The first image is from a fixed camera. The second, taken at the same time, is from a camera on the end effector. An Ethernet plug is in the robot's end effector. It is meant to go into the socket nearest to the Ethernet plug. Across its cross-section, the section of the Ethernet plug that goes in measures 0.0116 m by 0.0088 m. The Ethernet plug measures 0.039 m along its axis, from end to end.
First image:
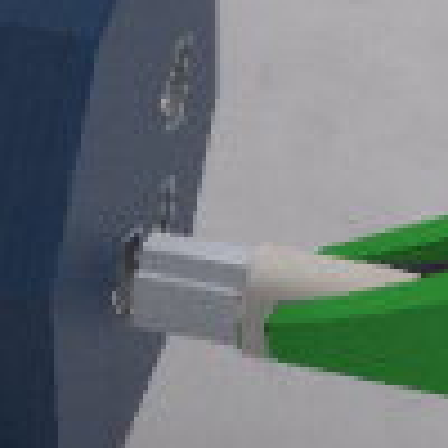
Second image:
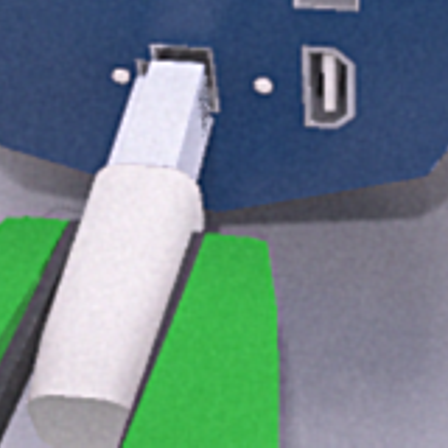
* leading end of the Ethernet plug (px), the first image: [141, 278]
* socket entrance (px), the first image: [129, 276]
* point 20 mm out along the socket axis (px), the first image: [272, 302]
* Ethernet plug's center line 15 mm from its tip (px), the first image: [249, 298]
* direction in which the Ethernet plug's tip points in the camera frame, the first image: [-0.95, -0.18, 0.26]
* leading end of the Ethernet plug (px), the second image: [182, 90]
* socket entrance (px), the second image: [185, 79]
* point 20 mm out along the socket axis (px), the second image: [144, 222]
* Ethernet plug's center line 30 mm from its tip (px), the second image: [114, 328]
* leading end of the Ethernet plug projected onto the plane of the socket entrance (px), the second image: [185, 79]
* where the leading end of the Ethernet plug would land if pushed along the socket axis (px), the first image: [129, 275]

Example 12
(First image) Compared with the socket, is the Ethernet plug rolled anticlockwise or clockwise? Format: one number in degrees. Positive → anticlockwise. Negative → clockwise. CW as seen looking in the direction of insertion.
0
